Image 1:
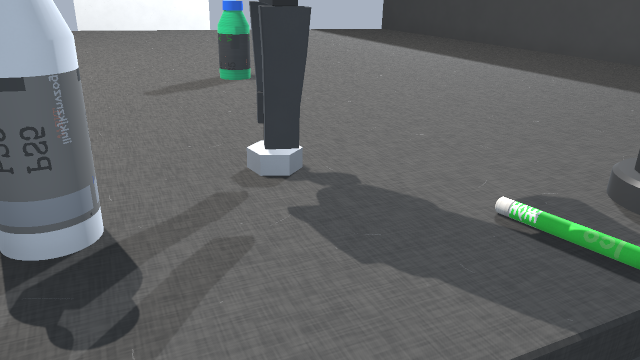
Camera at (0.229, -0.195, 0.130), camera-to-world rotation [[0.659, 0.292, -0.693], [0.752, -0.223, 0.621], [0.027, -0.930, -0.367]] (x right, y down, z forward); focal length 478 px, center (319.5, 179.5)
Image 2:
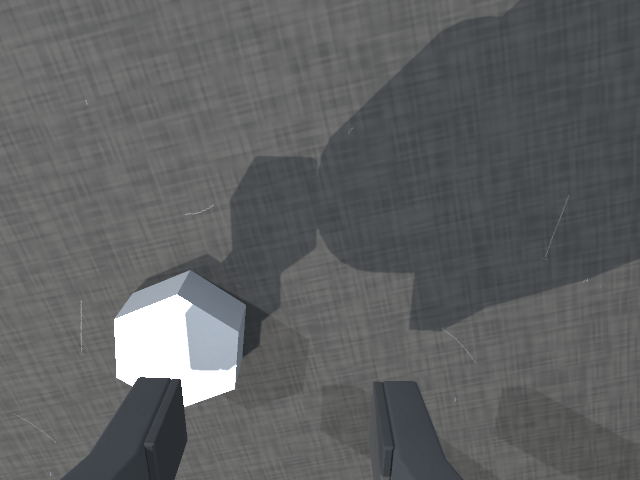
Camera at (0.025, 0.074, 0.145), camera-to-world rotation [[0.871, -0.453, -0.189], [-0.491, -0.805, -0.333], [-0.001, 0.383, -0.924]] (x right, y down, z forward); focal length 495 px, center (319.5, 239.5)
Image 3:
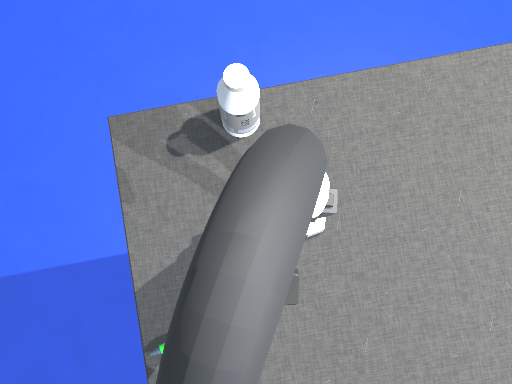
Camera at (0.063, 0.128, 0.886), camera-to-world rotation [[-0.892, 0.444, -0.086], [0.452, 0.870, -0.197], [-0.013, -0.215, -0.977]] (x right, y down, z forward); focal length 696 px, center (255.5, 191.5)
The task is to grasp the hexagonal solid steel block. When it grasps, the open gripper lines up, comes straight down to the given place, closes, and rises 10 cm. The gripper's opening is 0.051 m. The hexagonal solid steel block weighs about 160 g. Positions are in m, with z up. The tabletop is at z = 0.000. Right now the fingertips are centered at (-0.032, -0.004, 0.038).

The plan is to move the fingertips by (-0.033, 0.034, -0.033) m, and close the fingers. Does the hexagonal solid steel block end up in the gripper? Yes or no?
No

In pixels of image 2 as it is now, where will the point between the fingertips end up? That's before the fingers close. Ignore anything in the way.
(144, 306)
